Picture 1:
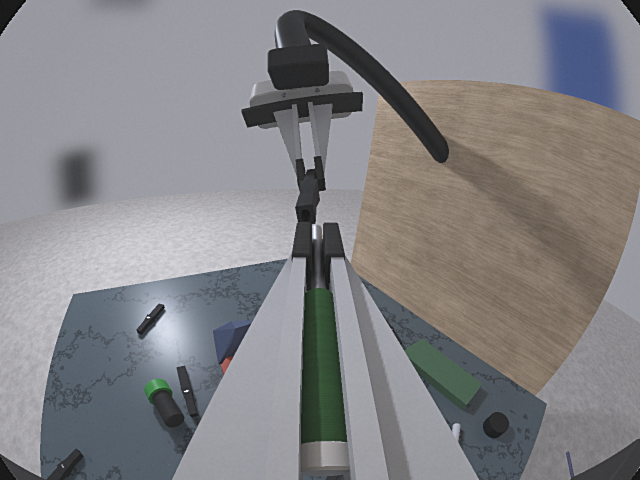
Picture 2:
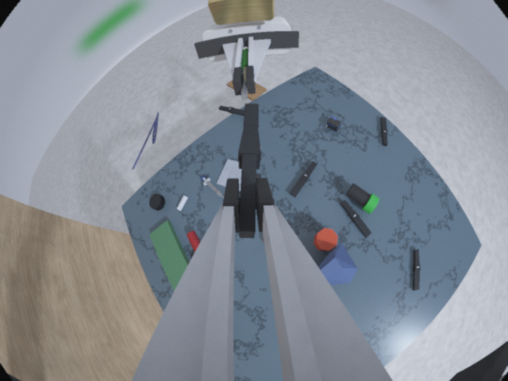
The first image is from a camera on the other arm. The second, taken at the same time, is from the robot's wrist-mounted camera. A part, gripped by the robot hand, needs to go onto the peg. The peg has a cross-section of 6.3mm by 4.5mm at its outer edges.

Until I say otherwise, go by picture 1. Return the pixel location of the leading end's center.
x=305, y=215
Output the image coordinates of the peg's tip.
x=316, y=231
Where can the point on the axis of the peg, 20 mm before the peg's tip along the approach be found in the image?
x=316, y=215
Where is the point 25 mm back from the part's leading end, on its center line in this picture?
x=308, y=199
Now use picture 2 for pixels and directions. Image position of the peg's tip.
x=244, y=97
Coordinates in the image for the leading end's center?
x=251, y=109
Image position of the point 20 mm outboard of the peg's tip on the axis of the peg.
x=243, y=113
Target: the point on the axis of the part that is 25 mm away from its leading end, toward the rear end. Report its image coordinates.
x=250, y=135
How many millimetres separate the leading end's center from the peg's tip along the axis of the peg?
17.1 mm
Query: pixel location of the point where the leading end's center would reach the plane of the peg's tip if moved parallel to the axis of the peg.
x=251, y=95
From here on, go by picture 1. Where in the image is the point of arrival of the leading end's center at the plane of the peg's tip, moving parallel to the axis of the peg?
x=304, y=229
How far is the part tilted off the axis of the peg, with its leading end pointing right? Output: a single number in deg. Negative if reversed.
-2
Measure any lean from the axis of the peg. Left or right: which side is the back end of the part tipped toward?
Right
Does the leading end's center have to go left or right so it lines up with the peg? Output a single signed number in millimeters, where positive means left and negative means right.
-5.8
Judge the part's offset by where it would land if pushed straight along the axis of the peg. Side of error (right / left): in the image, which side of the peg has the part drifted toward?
Left
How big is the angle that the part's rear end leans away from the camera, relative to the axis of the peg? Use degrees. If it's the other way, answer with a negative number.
-1
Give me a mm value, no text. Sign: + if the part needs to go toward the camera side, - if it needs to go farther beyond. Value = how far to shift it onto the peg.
-0.8
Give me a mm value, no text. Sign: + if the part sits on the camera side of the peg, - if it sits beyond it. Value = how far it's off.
0.8
